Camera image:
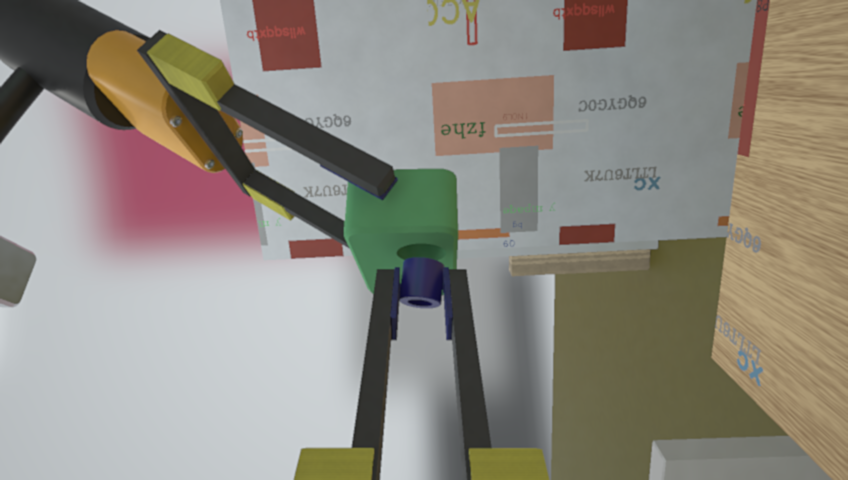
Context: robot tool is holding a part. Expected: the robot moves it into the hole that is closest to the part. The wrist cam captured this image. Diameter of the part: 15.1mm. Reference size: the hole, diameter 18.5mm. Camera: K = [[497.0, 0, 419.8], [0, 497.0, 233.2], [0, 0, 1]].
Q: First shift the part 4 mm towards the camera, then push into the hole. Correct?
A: Not yet. That move goes the wrong way. Tilt the part's rear end 5.7° right, pivoting on its leading end. Move the part 4 mm away from the camera. Then slide it straight in.
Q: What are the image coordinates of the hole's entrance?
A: (421, 253)
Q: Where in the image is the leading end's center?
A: (423, 264)
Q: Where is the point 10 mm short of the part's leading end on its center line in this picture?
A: (421, 291)
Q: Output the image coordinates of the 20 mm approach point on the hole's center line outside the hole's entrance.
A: (421, 305)
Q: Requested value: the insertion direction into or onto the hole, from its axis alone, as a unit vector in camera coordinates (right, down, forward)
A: [0.00, -0.91, 0.42]
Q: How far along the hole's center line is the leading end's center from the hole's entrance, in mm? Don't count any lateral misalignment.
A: 6 mm
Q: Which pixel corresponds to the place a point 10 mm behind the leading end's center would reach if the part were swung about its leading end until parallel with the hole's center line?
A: (423, 291)
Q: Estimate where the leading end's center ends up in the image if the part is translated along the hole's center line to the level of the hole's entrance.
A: (423, 249)
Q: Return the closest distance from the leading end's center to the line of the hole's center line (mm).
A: 4 mm
